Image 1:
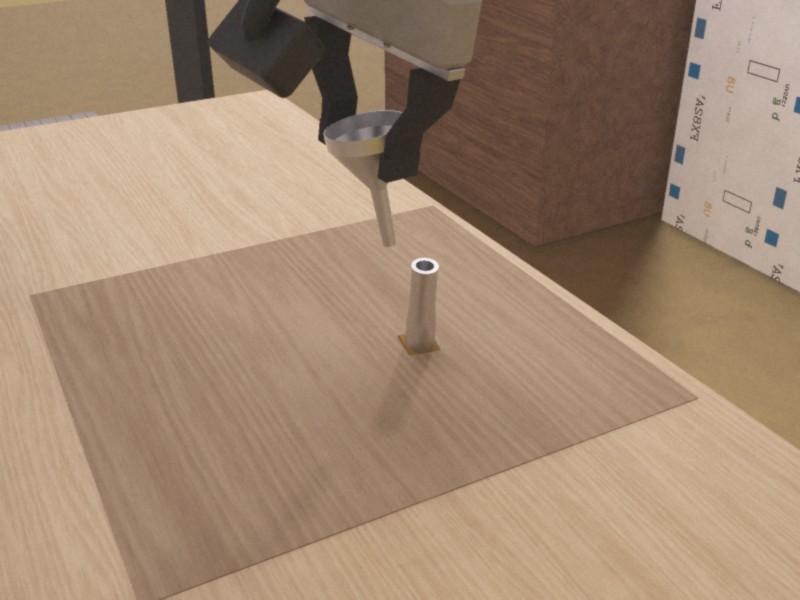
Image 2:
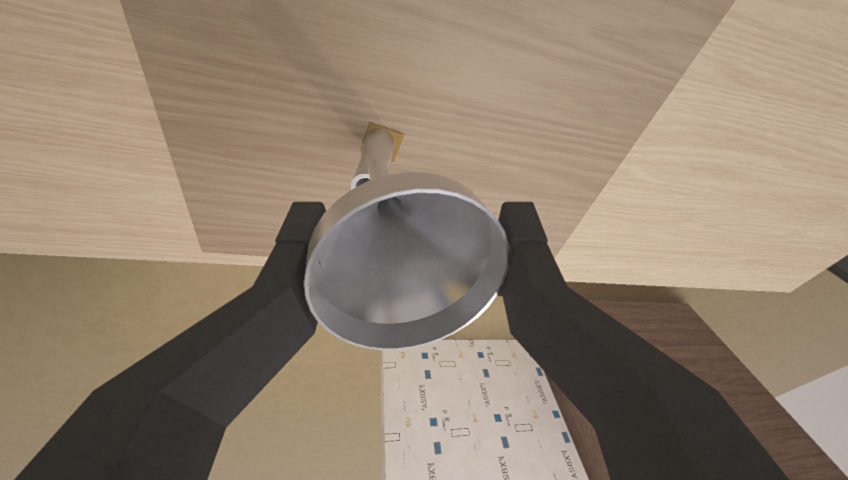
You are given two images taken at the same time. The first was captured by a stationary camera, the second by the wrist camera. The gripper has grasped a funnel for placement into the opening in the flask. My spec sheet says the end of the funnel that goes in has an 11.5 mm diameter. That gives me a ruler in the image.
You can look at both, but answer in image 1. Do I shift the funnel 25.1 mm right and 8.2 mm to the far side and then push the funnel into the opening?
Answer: No. Tilt the funnel's rear end 13° right and 7° to the near side, pivoting on its tip. Then make that move, and guide it straight in.
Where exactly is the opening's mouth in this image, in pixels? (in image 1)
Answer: (425, 265)
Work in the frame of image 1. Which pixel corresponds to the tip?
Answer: (389, 243)
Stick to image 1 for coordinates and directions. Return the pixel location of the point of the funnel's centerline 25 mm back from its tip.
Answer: (383, 210)
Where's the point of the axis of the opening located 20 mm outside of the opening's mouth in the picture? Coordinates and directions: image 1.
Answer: (426, 241)
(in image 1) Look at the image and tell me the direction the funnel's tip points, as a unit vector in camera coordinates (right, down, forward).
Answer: [0.17, 0.86, 0.49]
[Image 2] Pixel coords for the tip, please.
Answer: (377, 167)
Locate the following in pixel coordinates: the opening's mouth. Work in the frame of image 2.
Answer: (366, 188)
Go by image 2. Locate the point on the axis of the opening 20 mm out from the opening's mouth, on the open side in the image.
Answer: (361, 206)
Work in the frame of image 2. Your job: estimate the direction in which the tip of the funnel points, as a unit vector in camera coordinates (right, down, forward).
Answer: [-0.24, -0.55, 0.80]
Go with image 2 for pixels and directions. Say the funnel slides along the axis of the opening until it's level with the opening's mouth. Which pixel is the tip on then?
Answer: (382, 149)
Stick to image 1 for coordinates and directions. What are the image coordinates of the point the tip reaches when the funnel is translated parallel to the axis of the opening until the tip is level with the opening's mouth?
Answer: (388, 270)
